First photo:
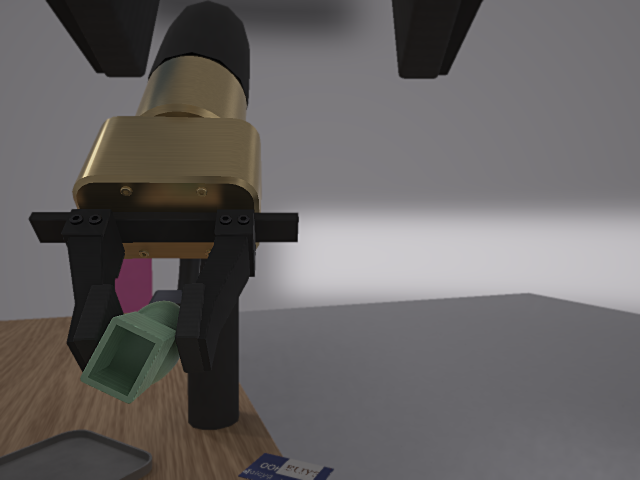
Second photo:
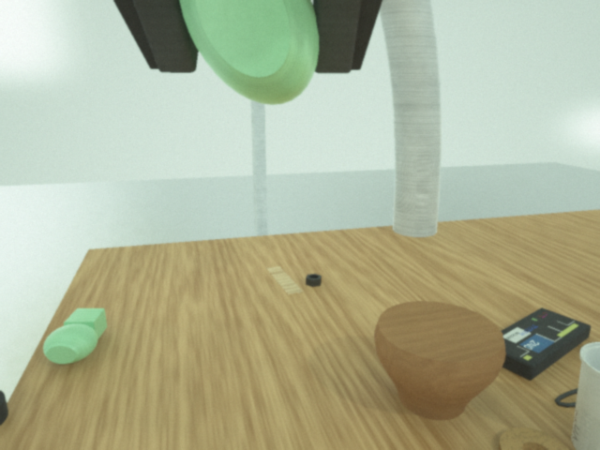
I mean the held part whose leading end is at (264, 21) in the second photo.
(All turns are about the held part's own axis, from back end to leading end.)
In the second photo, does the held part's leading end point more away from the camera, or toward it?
Away
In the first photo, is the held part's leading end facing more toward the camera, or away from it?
Toward
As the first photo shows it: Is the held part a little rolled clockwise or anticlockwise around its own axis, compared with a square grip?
Clockwise
